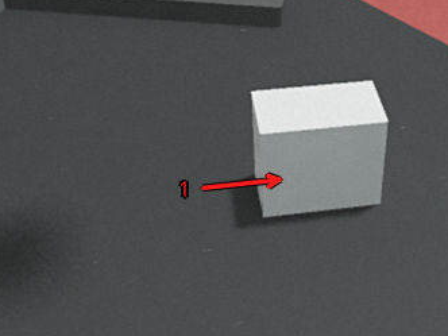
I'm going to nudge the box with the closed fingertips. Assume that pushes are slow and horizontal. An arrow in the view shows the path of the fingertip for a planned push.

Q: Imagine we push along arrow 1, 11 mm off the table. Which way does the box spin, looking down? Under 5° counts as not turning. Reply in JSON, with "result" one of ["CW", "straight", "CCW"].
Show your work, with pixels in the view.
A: The push goes from [203, 187] to [279, 179].
In the view, it goes mostly right.
The center of mass is at [317, 149]. Projected to the push's height, it's at [317, 173].
The push's line passes through the center of mass.
Pushing right, through the center of mass, slides it with almost no turn.
Answer: {"result": "straight"}
